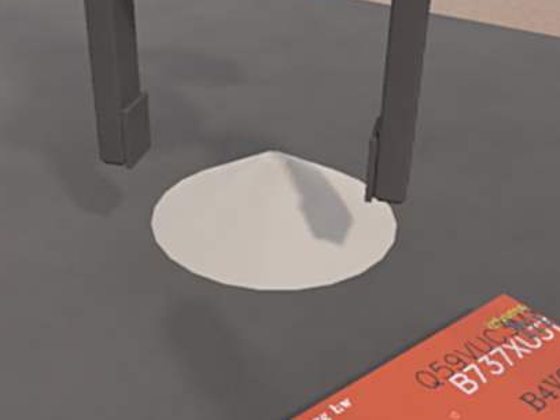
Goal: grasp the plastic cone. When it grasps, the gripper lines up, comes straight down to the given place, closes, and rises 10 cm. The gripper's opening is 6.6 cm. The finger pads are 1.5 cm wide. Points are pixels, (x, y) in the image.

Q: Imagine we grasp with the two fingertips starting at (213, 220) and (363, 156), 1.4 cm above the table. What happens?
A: It slips out of the fingers as they lift.
